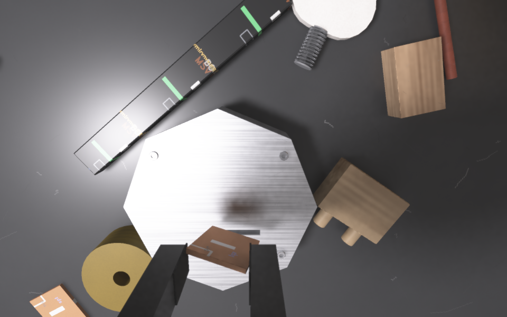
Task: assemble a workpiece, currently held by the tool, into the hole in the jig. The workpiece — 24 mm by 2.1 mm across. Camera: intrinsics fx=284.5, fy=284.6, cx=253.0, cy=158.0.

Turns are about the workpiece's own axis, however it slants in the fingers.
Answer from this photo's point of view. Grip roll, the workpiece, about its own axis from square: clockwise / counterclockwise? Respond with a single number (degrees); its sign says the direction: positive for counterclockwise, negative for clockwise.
-15
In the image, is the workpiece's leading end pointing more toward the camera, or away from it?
Away
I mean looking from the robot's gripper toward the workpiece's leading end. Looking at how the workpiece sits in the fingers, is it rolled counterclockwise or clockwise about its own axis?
Clockwise
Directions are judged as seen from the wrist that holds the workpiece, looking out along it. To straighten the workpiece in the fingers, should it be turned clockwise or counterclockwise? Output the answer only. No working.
Counterclockwise
